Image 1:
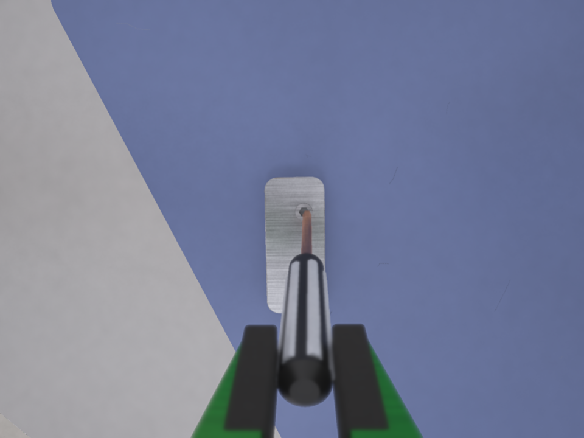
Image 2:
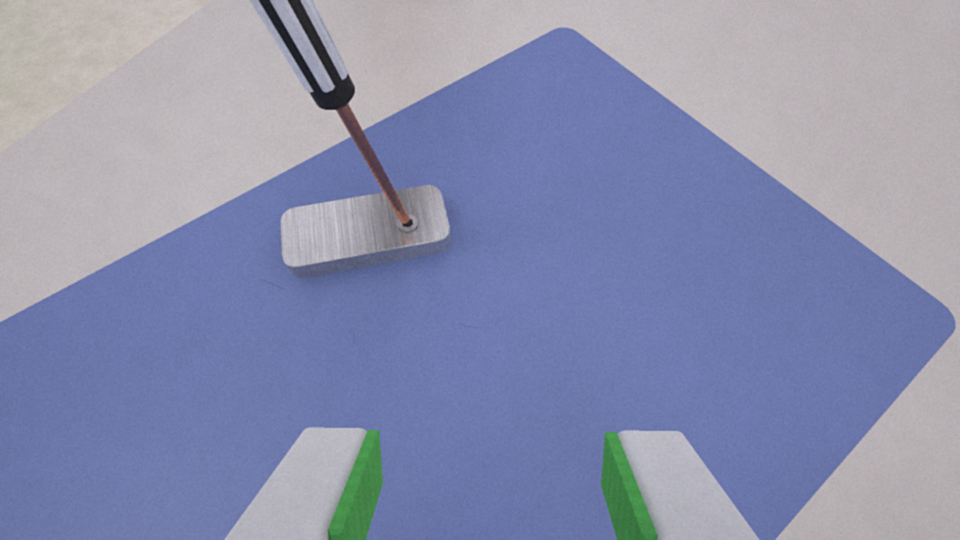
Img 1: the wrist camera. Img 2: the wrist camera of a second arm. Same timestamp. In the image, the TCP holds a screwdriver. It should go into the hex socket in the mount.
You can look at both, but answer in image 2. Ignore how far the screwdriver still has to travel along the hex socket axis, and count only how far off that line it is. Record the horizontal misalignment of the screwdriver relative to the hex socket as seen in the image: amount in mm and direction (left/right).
0.7 mm left
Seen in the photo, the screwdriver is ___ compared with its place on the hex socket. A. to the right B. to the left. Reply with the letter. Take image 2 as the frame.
B
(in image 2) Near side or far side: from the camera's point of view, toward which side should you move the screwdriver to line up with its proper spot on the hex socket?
Far side
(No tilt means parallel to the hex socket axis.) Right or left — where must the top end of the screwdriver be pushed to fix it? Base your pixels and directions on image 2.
It must be pushed to the right.
